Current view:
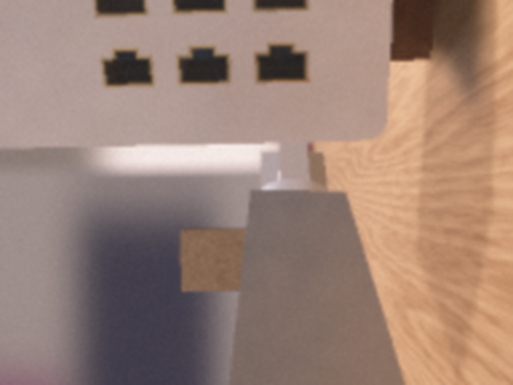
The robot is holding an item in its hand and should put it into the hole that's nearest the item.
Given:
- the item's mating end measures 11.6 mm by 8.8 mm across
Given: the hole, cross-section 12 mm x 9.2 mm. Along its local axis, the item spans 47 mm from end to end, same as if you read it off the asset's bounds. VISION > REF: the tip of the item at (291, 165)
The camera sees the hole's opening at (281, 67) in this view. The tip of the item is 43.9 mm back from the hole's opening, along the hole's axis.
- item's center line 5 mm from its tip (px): (292, 180)
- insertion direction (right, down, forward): [-0.01, -0.42, 0.91]
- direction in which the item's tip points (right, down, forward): [-0.01, -0.45, 0.89]
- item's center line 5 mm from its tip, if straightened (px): (292, 179)
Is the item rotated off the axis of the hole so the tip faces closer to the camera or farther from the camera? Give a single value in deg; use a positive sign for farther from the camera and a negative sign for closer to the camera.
-2
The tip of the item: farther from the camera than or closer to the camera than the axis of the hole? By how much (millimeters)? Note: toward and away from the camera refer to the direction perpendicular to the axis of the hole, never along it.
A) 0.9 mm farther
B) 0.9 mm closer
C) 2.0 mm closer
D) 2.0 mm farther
D
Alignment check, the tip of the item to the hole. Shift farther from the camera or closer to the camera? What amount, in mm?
closer, 2.0 mm
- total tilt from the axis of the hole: 2°
